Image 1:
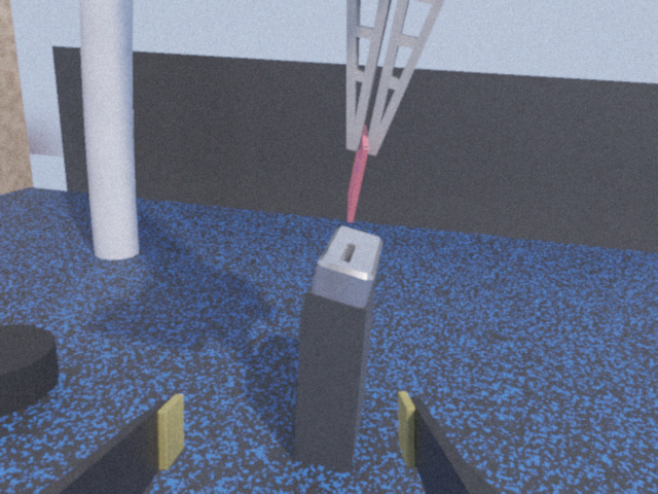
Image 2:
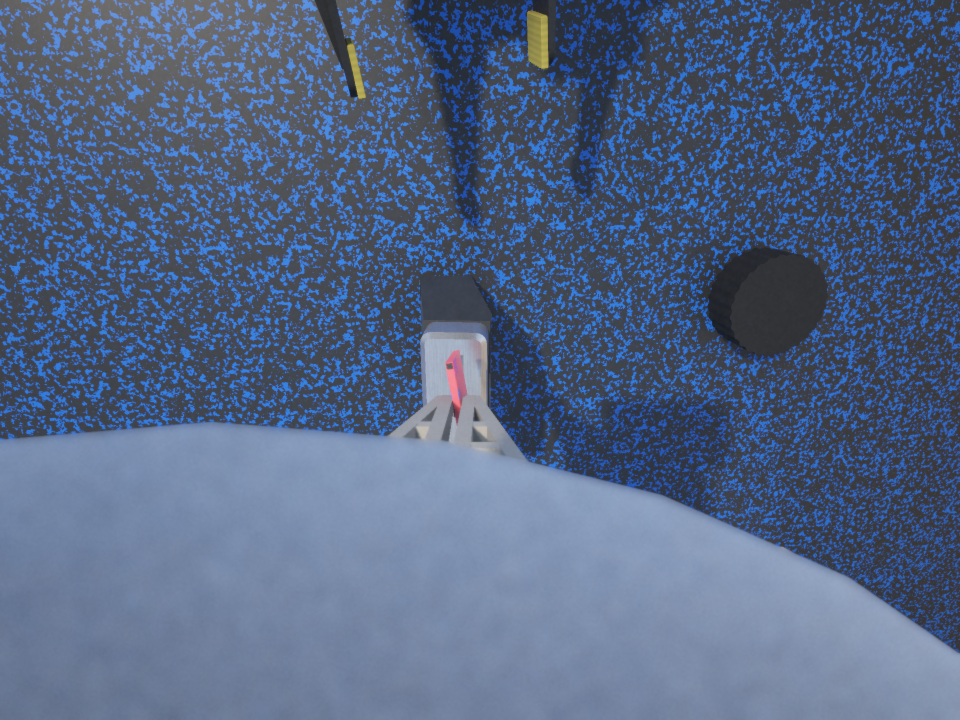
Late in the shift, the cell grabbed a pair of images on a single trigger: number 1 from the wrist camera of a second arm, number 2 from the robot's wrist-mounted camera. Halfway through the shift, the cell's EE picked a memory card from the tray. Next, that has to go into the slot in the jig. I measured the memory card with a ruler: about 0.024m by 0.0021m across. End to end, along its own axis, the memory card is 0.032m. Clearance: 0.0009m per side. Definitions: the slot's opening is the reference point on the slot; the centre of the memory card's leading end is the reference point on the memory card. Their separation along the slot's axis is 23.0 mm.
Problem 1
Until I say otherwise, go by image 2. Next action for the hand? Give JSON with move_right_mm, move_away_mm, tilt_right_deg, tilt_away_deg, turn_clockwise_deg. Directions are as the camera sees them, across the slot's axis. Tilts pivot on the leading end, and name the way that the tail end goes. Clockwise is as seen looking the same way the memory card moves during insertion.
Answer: {"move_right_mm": -1.6, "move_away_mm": 11.7, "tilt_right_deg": 1, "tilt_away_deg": 14, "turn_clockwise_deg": 11}

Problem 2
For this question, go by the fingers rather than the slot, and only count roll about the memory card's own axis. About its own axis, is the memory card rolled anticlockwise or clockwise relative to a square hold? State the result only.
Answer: Anticlockwise
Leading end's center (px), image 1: (350, 207)
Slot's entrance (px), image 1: (349, 251)
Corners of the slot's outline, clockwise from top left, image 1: (348, 242), (356, 244), (349, 262), (340, 259)
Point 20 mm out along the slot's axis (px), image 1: (360, 210)
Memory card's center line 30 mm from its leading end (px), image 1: (364, 140)
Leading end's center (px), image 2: (462, 385)
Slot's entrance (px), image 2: (457, 387)
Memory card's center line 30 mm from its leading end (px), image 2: (457, 404)
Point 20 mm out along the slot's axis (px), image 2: (452, 411)
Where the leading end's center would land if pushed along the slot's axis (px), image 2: (468, 360)
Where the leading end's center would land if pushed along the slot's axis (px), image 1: (336, 257)
